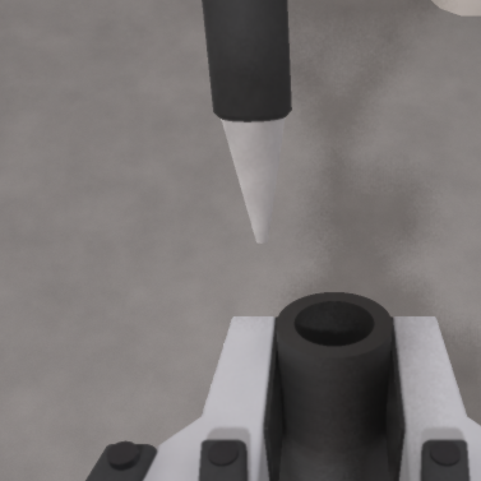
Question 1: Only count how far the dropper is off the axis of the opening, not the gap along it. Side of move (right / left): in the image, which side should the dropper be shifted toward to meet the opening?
Right
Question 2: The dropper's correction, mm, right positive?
13 mm
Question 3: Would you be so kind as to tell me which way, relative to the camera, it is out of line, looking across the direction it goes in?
Away from the camera
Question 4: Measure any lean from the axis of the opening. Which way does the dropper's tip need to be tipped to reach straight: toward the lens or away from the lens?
Away from the lens, by 8.2°.
